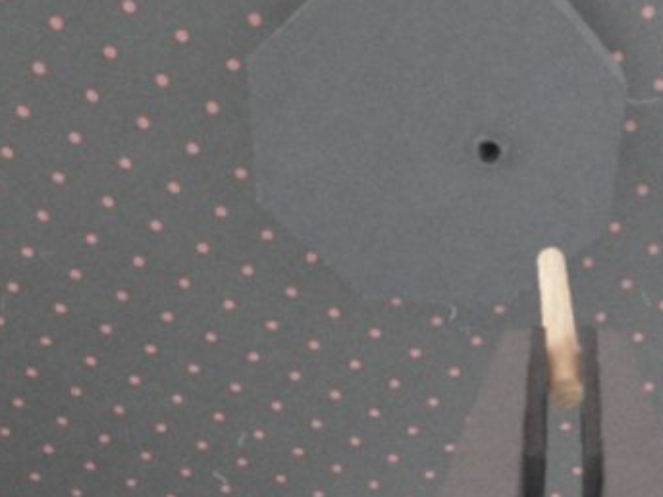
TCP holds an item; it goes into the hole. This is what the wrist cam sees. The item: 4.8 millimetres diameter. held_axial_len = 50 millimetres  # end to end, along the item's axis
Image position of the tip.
(551, 260)
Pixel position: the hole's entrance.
(488, 152)
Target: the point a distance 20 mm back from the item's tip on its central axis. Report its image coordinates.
(556, 303)
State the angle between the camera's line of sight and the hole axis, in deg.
22.1
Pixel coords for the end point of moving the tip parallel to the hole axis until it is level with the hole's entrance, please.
(550, 180)
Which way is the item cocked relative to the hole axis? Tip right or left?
Left
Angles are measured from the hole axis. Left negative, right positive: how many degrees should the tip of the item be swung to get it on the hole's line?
1.6°
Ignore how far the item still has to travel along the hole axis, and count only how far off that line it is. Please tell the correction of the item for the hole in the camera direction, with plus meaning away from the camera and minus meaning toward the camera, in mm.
-6.0 mm
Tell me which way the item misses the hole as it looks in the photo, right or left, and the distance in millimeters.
Right, 15.1 millimeters
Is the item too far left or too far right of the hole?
right
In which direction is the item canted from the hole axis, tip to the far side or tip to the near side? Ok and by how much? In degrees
7.3° to the far side
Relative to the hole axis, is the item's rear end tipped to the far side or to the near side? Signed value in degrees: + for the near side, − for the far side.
7.3
